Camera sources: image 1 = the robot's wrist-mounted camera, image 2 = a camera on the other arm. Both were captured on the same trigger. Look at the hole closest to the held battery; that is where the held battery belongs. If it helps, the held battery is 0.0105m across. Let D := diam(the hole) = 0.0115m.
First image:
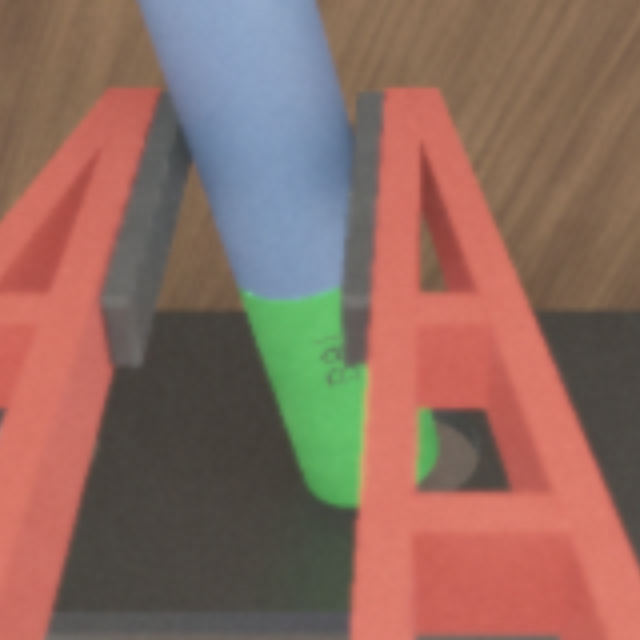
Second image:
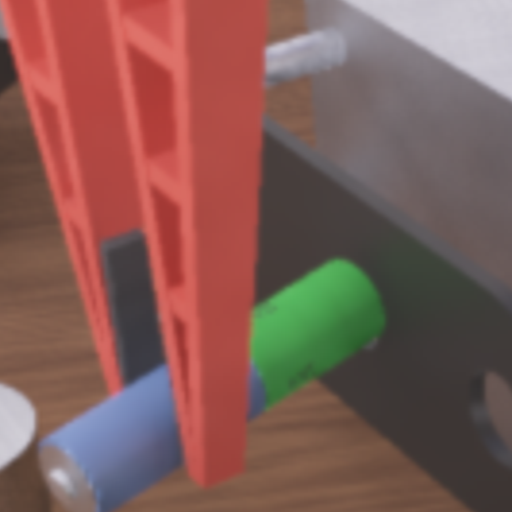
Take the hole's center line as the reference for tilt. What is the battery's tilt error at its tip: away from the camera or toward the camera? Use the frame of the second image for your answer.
The tip is off by 8° away from the camera.
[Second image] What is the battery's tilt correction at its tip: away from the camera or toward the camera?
The tip needs 8° toward the camera.
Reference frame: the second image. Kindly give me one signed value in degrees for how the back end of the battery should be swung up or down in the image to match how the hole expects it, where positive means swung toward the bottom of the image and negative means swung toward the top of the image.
-9°
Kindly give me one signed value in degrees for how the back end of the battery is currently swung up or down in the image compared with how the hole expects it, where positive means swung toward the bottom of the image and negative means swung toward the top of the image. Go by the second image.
+9°
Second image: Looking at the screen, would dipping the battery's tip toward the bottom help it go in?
Yes
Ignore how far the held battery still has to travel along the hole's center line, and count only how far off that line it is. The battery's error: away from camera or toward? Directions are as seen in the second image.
Toward the camera.
